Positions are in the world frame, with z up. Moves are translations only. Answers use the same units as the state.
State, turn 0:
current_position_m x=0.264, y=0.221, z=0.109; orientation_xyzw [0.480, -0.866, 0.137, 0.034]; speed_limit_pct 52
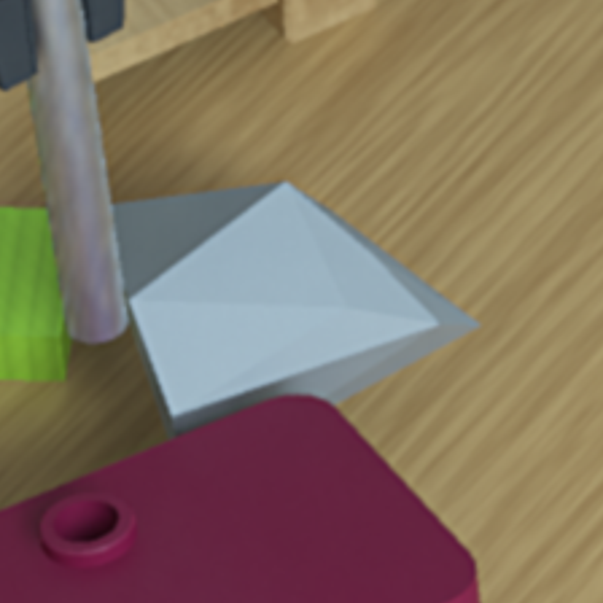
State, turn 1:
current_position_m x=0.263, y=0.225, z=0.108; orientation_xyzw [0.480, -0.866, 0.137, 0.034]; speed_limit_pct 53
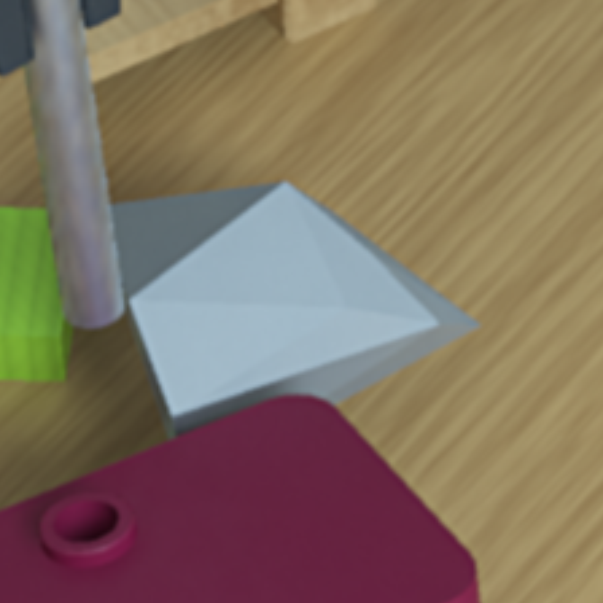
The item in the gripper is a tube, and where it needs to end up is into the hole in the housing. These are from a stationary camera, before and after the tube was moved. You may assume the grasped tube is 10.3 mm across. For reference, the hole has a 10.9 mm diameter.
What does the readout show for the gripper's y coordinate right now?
0.225 m
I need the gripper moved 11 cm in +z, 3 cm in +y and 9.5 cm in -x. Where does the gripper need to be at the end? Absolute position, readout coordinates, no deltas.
x=0.168, y=0.255, z=0.218
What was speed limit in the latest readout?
53%
